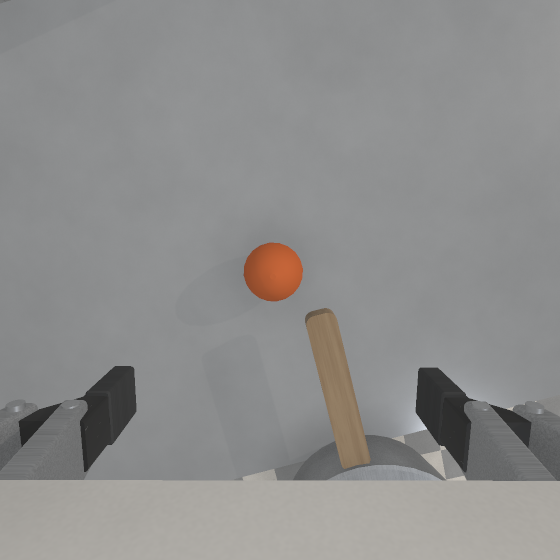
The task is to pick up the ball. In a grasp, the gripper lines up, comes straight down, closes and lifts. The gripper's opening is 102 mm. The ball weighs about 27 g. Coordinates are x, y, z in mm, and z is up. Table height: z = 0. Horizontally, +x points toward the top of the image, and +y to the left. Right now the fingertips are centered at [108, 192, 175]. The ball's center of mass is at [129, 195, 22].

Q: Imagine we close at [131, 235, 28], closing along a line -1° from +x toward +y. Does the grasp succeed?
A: No
